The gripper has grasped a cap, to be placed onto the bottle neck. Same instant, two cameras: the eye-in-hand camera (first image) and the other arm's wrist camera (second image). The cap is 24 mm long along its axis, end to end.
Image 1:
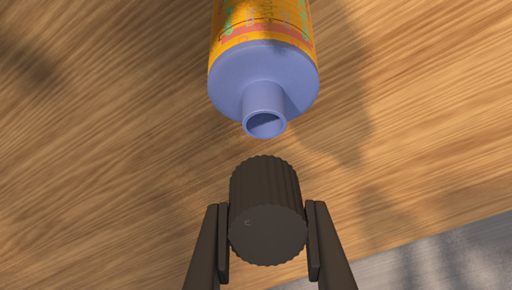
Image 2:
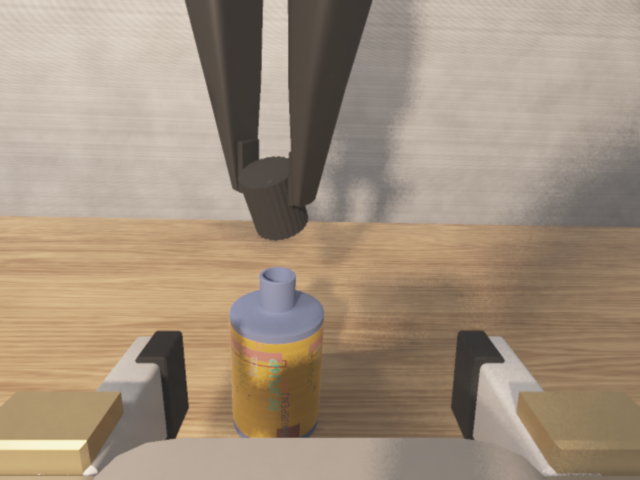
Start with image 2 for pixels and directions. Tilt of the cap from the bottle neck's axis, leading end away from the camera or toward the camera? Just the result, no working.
Away
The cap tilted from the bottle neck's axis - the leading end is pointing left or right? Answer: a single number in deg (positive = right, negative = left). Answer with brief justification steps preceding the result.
Leading end at [282, 223]
20 mm back along its center line: [269, 180]
If it were straight, that would be at [283, 173]
The difference has a component of 13.7 px left
At about 2.71 px/mm, that's 13.7 / 2.71 = 5.1 mm
Its back end leans asin(5.1 / 20) = 15° that way, so its leading end points right
Final answer: 15
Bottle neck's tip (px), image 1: [264, 125]
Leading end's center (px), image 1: [263, 184]
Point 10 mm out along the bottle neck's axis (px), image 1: [265, 149]
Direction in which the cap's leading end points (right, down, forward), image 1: [-0.03, -0.49, 0.87]
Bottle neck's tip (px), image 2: [277, 274]
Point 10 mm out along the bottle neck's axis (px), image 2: [277, 252]
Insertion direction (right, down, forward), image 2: [-0.04, 0.92, 0.39]
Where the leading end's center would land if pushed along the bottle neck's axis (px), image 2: [281, 273]
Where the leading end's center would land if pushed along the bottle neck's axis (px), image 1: [262, 128]
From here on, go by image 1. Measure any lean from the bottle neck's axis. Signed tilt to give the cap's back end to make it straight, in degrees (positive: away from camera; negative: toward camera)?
+22°
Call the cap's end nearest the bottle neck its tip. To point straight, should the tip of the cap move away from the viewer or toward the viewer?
toward
